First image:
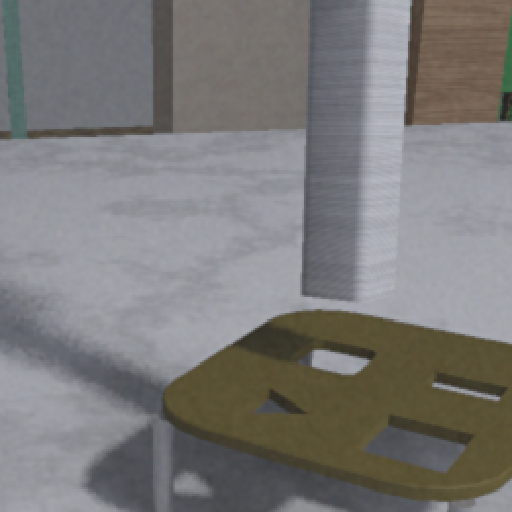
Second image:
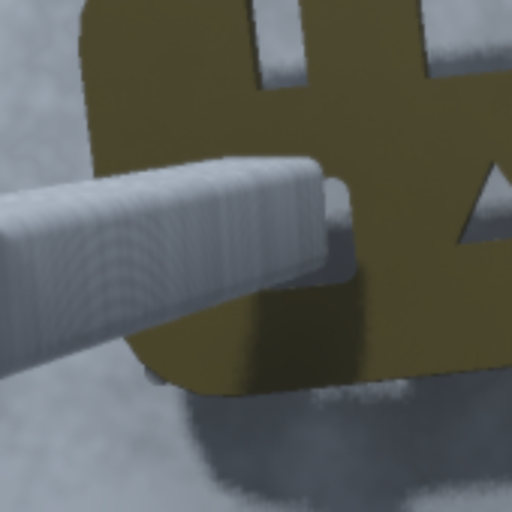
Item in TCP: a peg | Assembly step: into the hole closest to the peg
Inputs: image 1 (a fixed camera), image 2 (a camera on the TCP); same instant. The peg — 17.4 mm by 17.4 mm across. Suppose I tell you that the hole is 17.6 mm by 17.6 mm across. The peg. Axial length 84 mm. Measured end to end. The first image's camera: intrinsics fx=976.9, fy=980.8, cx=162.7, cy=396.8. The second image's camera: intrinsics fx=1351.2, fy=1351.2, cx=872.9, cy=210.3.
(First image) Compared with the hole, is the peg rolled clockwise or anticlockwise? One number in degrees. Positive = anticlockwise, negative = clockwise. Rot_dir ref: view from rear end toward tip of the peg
-6
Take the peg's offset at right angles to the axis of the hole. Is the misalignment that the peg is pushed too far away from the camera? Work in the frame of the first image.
No
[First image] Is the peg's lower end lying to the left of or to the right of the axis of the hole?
right
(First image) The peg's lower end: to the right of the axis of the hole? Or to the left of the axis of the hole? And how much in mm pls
right, 2.1 mm
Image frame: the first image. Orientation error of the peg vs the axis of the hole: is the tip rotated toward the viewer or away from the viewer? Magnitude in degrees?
toward, 9°
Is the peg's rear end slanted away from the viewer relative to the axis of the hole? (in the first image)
yes
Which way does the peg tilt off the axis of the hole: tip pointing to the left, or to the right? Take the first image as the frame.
right
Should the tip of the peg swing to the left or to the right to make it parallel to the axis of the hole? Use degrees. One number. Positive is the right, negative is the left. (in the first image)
-2
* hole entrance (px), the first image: [333, 356]
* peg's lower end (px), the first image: [347, 294]
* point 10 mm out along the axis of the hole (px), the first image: [336, 317]
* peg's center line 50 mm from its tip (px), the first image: [357, 69]
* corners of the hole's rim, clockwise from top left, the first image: [285, 360], [316, 337], [381, 352], [352, 375]
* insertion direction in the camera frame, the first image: [0.00, 0.91, 0.42]
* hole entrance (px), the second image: [299, 234]
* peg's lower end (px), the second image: [271, 214]
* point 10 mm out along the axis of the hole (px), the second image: [274, 237]
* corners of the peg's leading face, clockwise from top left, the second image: [213, 157], [322, 158], [328, 271], [221, 269]
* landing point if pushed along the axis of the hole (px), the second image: [315, 211]
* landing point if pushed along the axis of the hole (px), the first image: [341, 363]
